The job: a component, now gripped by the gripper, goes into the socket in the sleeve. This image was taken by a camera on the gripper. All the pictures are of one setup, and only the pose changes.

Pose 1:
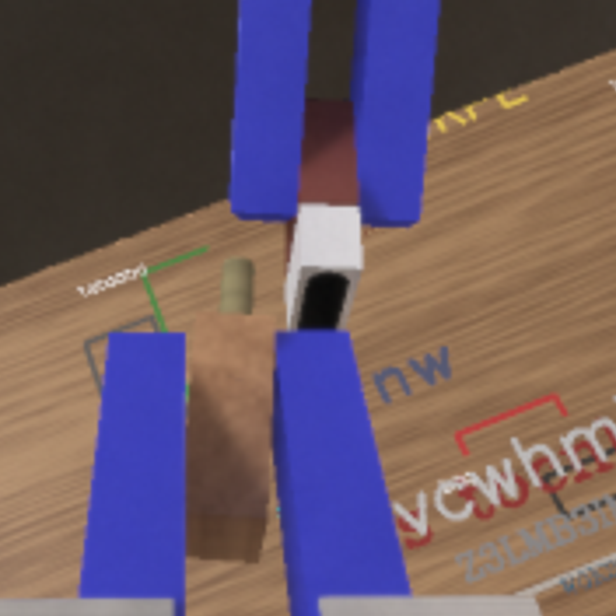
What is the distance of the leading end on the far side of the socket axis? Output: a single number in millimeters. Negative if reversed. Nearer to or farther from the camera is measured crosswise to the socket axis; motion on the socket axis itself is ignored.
-8.0
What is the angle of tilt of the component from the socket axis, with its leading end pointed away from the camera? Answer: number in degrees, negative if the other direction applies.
-2
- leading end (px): (237,286)
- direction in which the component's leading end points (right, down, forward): [0.08, -0.85, 0.53]

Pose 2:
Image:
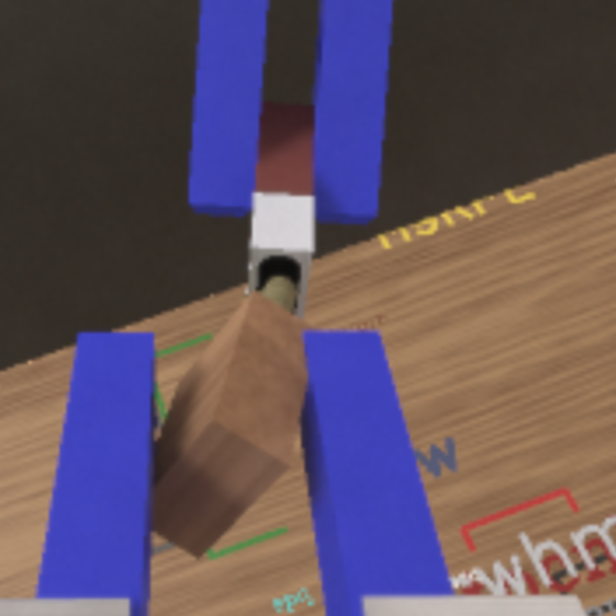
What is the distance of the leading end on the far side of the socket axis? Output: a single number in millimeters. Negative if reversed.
0.9
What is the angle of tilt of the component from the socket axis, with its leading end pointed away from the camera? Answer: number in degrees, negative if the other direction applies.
17
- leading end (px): (257,317)
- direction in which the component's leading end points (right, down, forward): [0.22, -0.50, 0.84]

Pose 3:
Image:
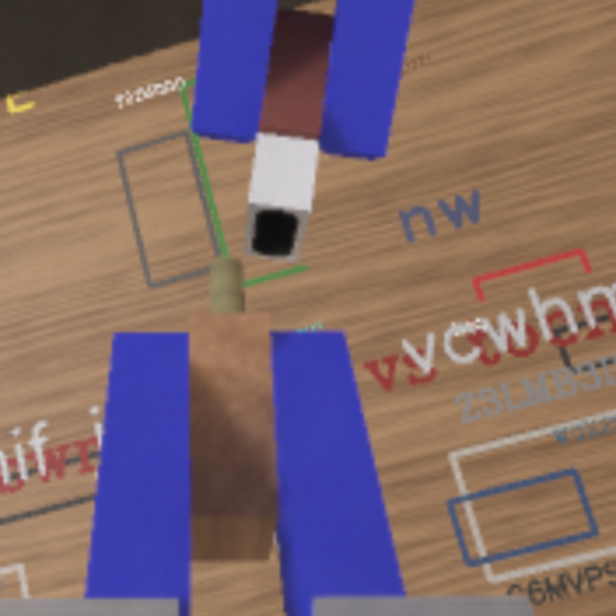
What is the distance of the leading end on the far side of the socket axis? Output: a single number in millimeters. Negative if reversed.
-1.3
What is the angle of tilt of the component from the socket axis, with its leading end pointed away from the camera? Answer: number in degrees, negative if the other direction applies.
11
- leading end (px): (225,286)
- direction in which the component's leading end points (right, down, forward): [-0.01, -0.85, 0.53]
